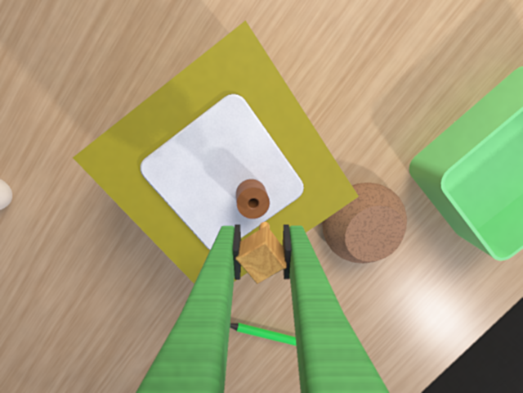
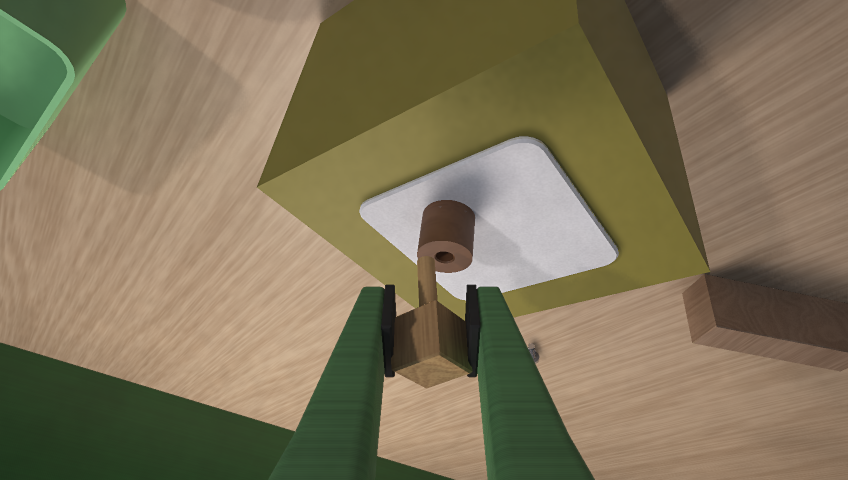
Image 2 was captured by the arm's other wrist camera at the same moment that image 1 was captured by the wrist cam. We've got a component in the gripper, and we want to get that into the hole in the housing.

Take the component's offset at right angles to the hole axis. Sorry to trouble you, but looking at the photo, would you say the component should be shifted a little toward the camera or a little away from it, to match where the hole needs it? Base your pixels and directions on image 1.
toward
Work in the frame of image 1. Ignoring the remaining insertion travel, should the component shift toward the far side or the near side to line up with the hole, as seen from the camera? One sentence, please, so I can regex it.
It should shift toward the near side.
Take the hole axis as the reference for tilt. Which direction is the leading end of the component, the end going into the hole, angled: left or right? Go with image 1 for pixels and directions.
right
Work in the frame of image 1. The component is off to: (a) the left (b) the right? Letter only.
b
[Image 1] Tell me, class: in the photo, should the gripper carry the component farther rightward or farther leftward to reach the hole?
It should carry it farther leftward.
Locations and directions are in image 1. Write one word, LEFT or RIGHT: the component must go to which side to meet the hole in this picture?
LEFT
